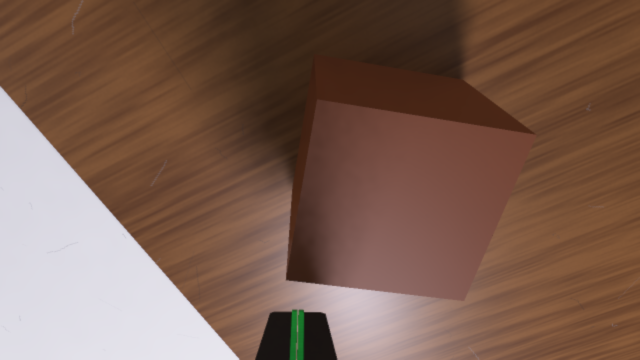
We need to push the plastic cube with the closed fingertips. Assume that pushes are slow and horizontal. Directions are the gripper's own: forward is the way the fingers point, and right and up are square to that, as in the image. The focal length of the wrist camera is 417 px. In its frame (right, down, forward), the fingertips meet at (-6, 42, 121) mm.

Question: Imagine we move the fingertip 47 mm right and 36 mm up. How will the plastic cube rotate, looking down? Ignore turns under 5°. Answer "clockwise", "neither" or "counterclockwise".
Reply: counterclockwise

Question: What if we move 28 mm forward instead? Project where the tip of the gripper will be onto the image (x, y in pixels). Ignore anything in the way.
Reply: (299, 261)

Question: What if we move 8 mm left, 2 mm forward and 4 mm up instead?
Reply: (270, 307)
